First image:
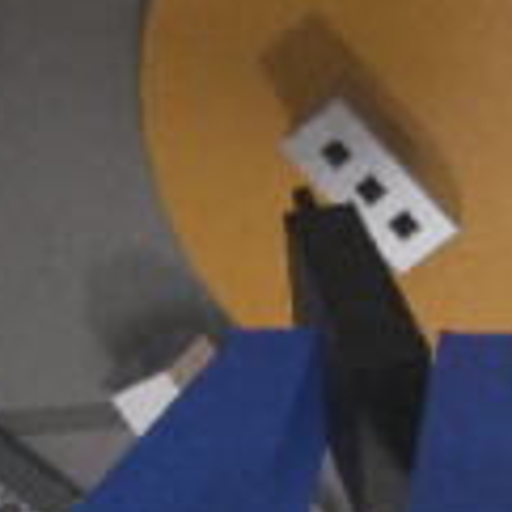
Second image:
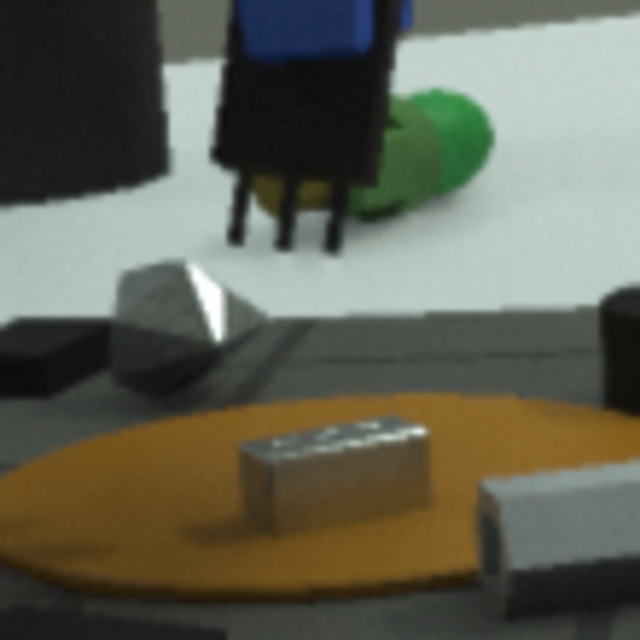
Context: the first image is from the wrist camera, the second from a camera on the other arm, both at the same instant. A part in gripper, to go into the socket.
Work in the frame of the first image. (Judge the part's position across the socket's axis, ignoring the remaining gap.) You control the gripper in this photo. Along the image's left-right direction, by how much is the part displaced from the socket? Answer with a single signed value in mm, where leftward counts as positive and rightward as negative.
+4.3 mm

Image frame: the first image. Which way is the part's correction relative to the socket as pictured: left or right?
Right

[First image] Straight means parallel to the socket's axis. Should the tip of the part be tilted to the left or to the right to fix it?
The tip should be tilted to the right.

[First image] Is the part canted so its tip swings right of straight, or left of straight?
Left

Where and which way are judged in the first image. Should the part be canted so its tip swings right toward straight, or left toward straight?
Right

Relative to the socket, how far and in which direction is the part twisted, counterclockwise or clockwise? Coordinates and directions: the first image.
It's twisted 39° clockwise.

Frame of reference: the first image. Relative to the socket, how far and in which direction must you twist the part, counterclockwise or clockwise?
Twist it 39° counterclockwise.

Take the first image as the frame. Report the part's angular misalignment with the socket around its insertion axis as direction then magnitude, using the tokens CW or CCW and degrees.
CW 39

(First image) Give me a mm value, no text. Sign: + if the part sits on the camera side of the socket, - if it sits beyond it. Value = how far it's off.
1.4

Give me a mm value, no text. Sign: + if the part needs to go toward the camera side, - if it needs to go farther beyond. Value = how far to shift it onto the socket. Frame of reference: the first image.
-1.4
